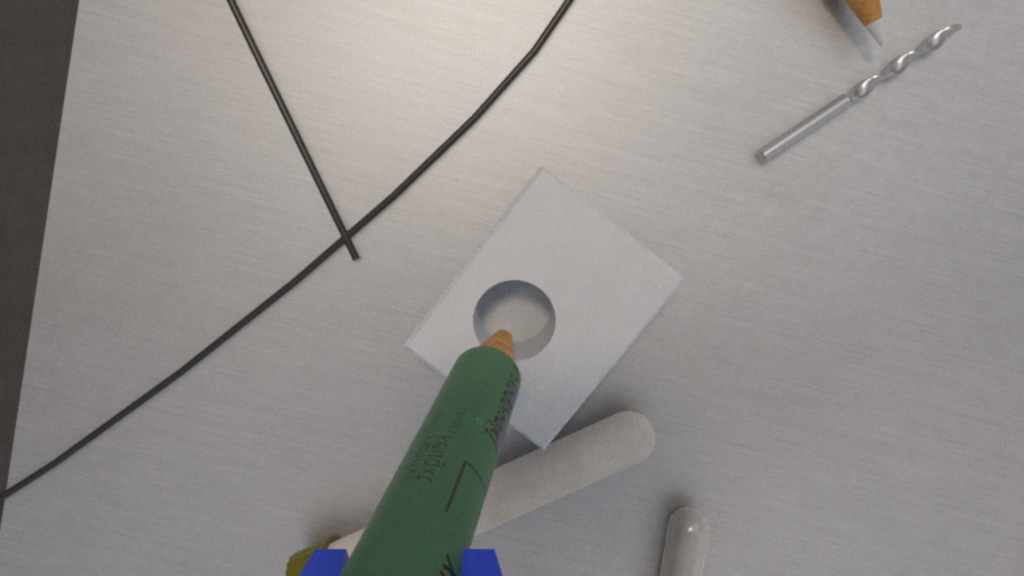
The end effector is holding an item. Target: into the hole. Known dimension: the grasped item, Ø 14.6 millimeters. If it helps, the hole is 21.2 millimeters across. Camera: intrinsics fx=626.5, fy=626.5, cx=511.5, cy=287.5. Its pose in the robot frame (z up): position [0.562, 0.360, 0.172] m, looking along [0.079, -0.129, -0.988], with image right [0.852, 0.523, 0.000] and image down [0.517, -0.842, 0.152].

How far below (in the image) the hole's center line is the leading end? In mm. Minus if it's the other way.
0.5
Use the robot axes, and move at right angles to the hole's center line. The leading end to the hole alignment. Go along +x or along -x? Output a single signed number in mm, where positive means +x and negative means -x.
1.1
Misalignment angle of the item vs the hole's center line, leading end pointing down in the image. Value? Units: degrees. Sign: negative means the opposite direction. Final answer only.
-12
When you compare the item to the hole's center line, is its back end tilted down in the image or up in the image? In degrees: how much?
12° down
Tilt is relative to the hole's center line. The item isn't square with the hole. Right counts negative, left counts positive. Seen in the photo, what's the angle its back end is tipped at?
10°
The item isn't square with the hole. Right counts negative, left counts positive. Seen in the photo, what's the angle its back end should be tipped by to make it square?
-10°
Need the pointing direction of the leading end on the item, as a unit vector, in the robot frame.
[0.03, 0.27, -0.96]
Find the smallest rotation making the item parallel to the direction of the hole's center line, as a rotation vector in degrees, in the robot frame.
[-15, 2, 0]
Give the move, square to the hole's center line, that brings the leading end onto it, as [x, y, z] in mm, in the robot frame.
[1.1, 1.3, 0.0]
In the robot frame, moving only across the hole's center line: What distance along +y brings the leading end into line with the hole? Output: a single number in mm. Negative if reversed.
1.3
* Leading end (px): [507, 326]
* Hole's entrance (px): [514, 320]
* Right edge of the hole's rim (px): [555, 320]
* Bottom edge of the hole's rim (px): [514, 361]
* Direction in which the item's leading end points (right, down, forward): [0.17, -0.35, 0.92]
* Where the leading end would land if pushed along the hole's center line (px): [508, 323]
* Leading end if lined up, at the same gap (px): [514, 324]
